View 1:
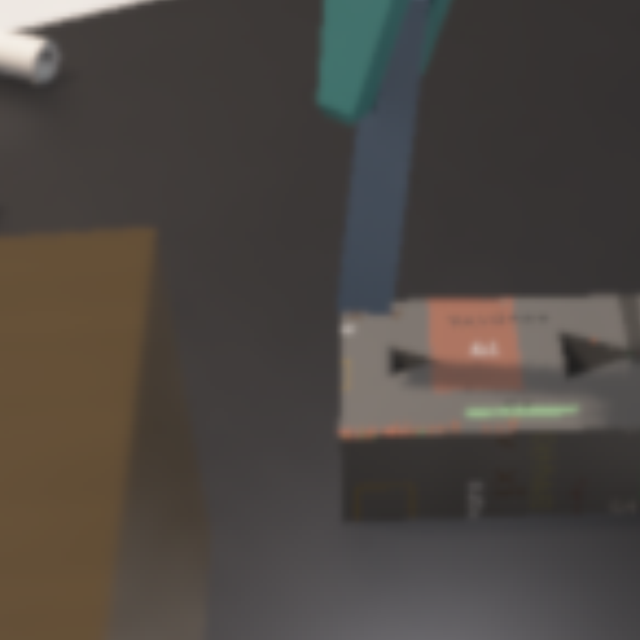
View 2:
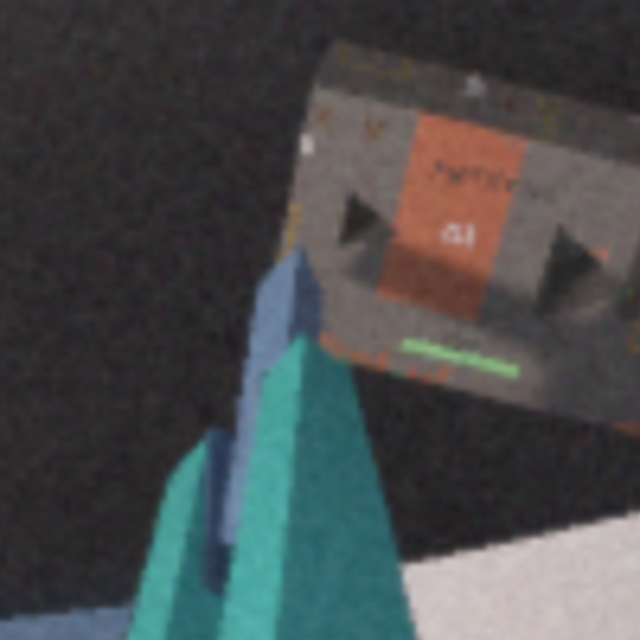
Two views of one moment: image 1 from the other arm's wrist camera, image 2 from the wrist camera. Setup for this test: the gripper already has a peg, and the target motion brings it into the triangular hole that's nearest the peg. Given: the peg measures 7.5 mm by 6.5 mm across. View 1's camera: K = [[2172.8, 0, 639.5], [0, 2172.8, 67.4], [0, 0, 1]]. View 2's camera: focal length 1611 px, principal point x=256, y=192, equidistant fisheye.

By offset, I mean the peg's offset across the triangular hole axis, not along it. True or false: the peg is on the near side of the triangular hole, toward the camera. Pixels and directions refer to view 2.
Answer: False
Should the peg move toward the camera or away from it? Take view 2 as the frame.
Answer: toward
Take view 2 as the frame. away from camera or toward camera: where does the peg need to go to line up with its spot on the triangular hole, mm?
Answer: toward camera, 2.9 mm
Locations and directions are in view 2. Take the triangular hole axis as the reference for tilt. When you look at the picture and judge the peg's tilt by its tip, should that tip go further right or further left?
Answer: The tip should go further right.
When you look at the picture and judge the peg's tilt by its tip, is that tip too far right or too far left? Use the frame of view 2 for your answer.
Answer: The tip is too far left.
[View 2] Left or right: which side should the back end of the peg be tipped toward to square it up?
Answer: Left
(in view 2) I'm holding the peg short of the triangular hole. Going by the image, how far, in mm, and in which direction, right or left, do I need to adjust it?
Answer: 5.9 mm, right
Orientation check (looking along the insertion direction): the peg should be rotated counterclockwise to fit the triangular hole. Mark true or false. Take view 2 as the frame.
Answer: True
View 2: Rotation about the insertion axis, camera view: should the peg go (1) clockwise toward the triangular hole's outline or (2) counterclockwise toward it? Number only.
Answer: 2
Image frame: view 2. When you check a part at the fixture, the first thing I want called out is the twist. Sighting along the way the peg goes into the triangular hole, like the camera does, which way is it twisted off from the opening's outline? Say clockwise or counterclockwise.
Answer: clockwise
